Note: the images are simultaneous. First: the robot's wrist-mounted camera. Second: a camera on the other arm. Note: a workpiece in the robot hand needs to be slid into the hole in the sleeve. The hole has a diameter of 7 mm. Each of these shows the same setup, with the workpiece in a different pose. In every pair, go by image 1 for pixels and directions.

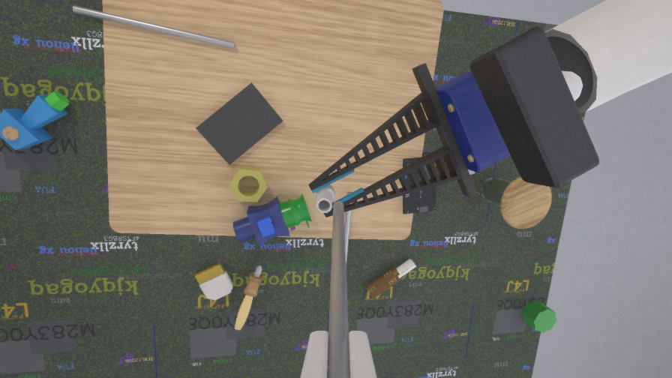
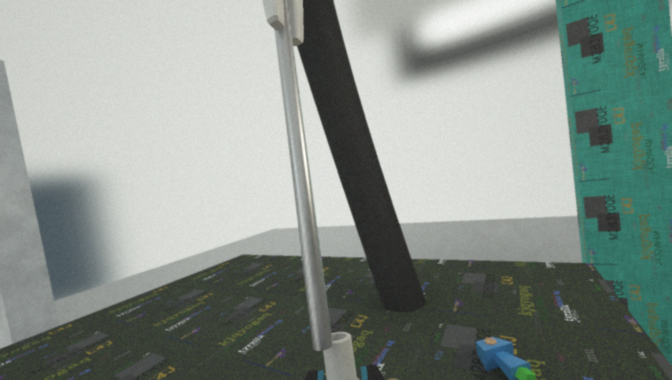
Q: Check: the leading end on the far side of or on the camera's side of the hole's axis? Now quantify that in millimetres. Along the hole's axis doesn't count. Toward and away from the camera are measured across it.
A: camera's side, 0.5 mm
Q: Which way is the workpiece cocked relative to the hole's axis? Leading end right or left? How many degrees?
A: 0 degrees
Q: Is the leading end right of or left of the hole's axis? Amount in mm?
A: right, 8.6 mm
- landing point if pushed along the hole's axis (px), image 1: [338, 205]
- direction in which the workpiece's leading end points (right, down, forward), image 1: [0.00, -0.32, 0.95]
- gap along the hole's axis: 0.2 mm

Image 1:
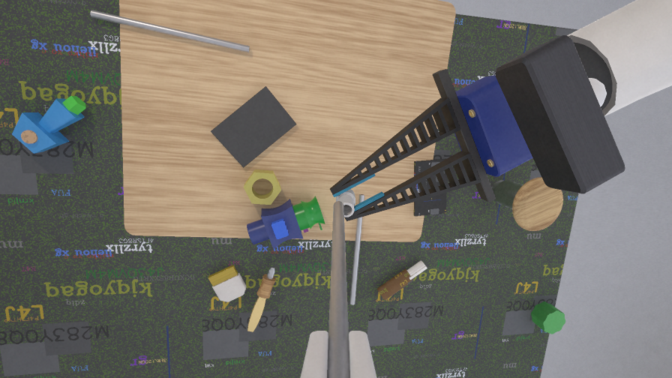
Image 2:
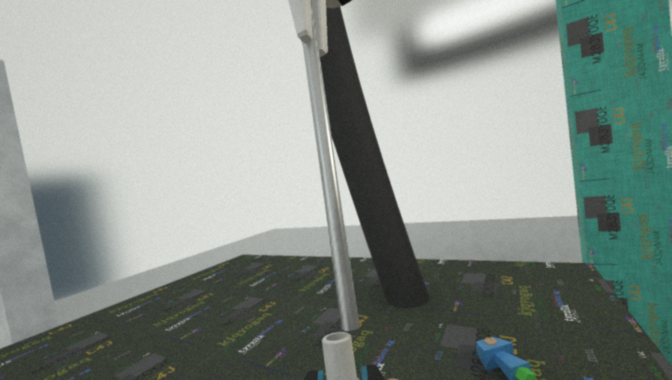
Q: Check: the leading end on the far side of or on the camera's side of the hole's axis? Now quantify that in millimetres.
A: camera's side, 3.5 mm
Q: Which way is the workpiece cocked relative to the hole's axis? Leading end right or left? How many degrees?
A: 0 degrees
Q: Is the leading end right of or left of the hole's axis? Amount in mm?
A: left, 4.6 mm
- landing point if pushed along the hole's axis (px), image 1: [338, 204]
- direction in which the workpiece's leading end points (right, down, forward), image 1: [0.00, -0.32, 0.95]
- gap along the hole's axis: 1.5 mm

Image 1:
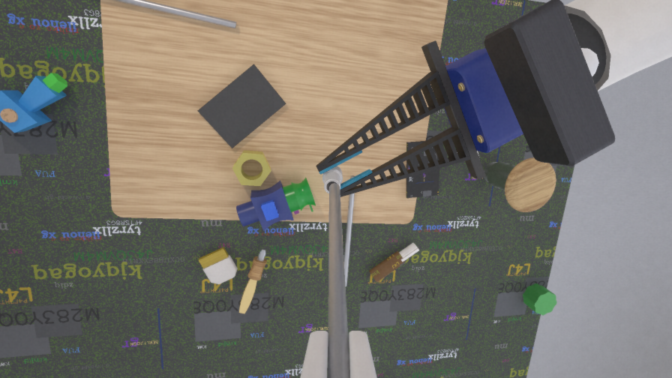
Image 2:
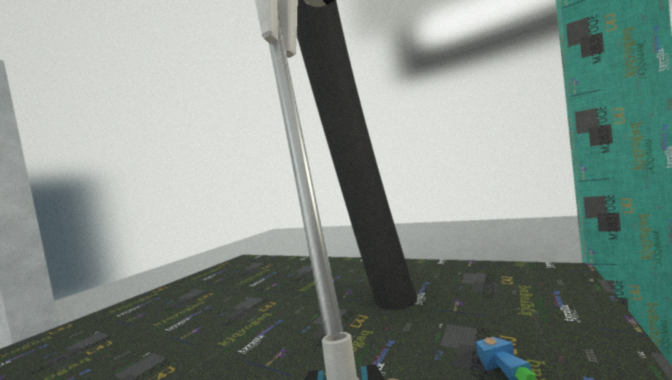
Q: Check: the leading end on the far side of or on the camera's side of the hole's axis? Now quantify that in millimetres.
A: camera's side, 0.2 mm
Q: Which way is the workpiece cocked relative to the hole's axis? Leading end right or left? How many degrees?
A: left, 1 degree
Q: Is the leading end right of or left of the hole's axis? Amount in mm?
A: right, 1.3 mm
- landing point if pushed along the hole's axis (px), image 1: [334, 186]
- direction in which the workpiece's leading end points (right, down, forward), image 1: [-0.02, -0.41, 0.91]
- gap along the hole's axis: 2.0 mm
